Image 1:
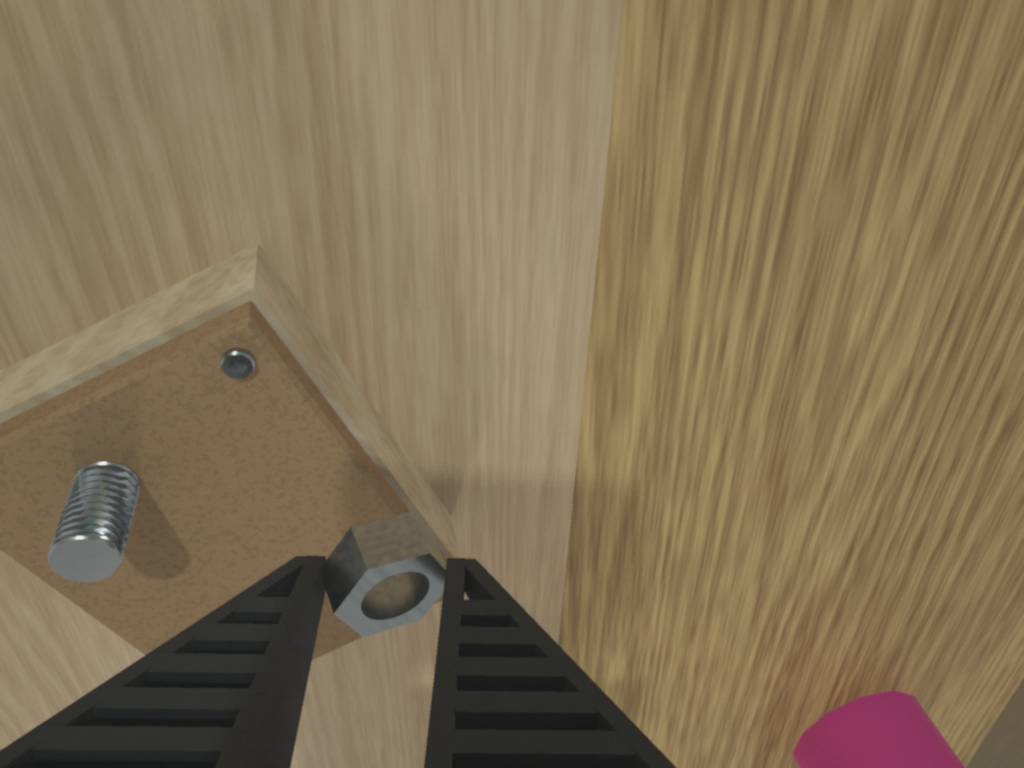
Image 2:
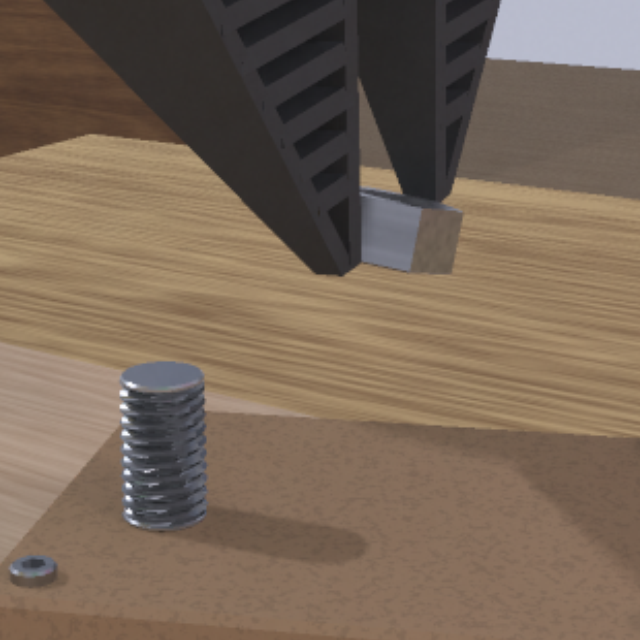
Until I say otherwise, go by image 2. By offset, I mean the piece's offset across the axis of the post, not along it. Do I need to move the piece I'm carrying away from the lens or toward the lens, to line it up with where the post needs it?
I need to move it toward the lens.

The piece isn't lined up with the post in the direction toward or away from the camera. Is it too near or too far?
Too far

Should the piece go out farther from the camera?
No

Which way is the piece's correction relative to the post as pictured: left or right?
Left

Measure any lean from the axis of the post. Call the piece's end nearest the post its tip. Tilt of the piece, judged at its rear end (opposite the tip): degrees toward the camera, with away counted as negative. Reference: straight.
-7°

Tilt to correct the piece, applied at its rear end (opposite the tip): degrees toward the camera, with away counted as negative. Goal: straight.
7°

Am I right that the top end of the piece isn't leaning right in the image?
No
